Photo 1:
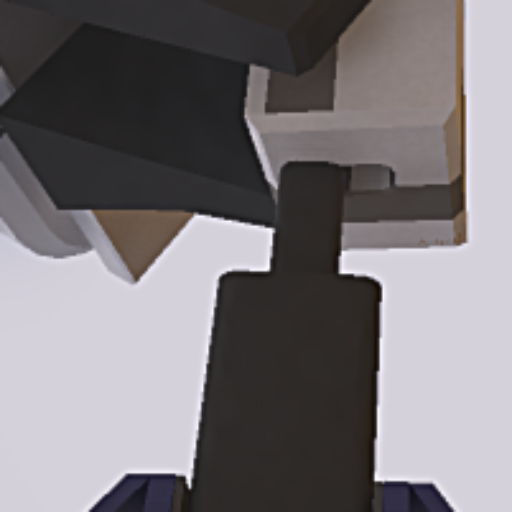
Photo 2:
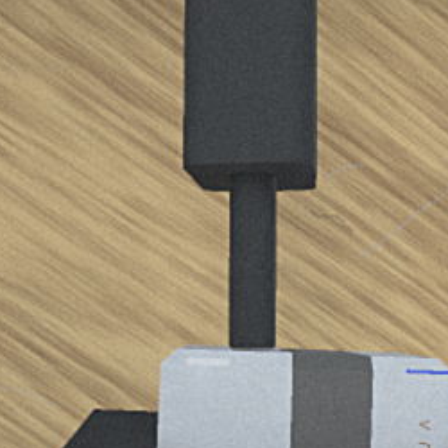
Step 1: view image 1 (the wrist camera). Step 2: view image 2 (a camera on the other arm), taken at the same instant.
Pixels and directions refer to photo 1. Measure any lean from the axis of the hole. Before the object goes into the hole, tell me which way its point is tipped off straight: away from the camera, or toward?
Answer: Away
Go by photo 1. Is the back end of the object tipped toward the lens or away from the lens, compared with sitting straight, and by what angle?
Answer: Toward the lens, 2°
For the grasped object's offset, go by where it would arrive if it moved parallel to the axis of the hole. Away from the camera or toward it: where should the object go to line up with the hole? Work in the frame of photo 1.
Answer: Away from it
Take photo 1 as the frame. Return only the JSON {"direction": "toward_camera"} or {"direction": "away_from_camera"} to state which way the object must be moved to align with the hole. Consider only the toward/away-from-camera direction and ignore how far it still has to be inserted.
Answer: {"direction": "away_from_camera"}
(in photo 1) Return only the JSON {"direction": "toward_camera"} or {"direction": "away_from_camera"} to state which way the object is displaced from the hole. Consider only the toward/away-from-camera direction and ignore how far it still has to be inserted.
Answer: {"direction": "toward_camera"}
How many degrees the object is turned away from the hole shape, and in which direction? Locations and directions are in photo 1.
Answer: 7° clockwise
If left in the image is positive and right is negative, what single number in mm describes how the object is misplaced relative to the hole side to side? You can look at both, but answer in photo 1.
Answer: +4 mm
